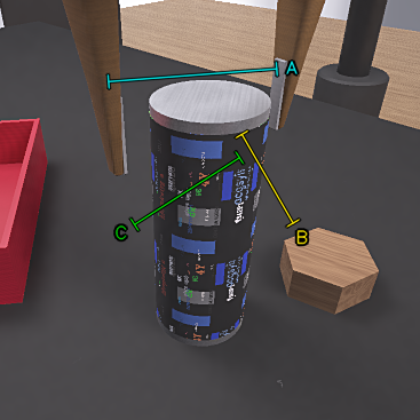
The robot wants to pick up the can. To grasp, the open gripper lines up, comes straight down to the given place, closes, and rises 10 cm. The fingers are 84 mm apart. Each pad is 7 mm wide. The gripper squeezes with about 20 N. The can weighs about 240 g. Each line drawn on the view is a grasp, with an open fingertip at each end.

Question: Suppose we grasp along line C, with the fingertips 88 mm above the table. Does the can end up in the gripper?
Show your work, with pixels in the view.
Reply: Open fingertips: [134, 224] and [239, 157]
Way in: clear.
The fingers overlap it by 46 mm from their tips.
Width at the pads: 52 mm
Once gripped, the pads press on it about 5° from head-on.
Weight: about 240 g
Center of mass: [203, 223], 5 mm horizontally from the middle of where it's gripped
The pads can hold that.
Answer: Yes
